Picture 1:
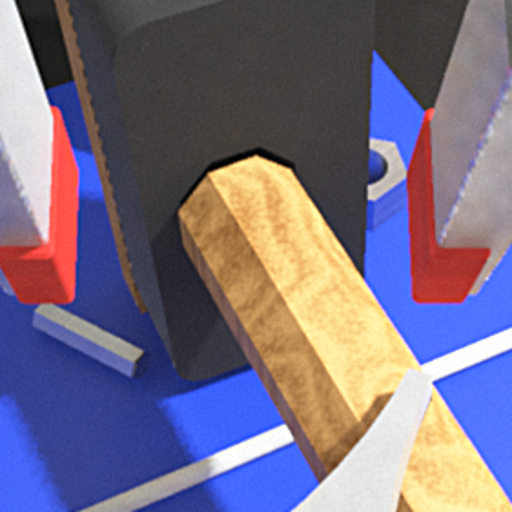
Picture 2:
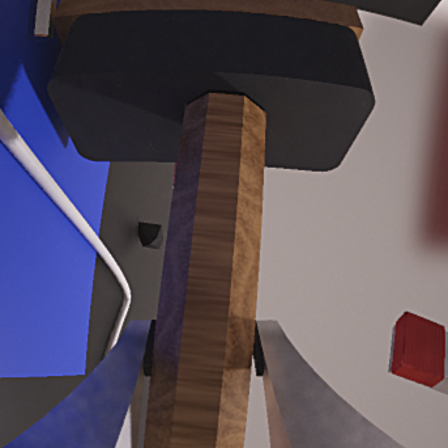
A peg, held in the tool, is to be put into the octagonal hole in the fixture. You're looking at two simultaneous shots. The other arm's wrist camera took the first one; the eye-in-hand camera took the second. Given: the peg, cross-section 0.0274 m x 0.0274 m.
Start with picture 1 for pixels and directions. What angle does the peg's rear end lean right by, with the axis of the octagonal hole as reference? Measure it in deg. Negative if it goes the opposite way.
1

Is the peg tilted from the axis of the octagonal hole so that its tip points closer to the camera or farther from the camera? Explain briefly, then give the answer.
Tip at [236, 208]
50 mm back along its center line: [336, 372]
If it were straight, that would be at [327, 368]
The difference has a component of 7.7 px farther from the camera
At about 2.61 px/mm, that's 7.7 / 2.61 = 3.0 mm
Its rear end leans asin(3.0 / 50) = 3° that way, so its tip points closer to the camera
Answer: Closer

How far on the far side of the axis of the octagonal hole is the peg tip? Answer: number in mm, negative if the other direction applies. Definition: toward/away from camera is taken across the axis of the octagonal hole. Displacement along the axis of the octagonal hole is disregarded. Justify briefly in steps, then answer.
Picture 1: tip at [236, 208], octagonal hole at [239, 200]
Picture 2: tip at [225, 118], octagonal hole at [223, 116]
Let g be the gap along the axis, d the offset away from picture 1's camera, and s the offset to the right in picture 1
s ≈ -1.6 mm
In picture 1 it looks 1.1 mm out along the axis: 0.74 g + 0.68 d = 1.1
In picture 2 it looks 0.5 mm across the axis (right is positive): -0.97 d + 0.26 s = 0.5
Solving: g = 2.4 mm, d = -0.9 mm
Answer: -0.9

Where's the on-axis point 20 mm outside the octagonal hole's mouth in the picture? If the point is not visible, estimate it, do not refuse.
[273, 259]

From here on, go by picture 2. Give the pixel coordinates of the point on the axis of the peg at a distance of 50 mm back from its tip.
[212, 253]

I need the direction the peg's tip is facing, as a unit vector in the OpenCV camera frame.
[0.10, -0.97, 0.22]

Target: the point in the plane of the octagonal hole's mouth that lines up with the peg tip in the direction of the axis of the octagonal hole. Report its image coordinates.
[225, 113]

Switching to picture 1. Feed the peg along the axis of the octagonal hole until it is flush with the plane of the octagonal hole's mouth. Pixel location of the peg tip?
[232, 201]

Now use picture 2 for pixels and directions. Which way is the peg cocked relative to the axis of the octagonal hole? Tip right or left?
Right
